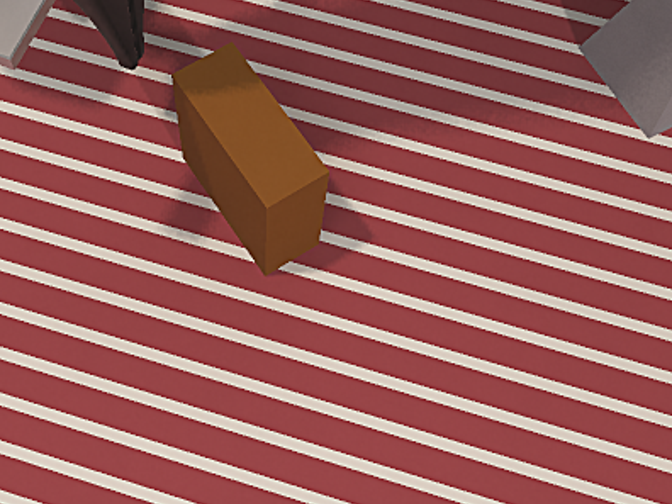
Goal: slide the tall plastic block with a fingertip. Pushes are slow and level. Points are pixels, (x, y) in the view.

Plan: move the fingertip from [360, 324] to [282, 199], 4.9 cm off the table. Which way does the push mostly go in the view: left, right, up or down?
up

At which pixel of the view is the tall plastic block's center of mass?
[249, 164]

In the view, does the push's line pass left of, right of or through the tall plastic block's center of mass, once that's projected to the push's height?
Through it

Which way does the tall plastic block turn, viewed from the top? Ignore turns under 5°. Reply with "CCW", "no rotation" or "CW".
no rotation
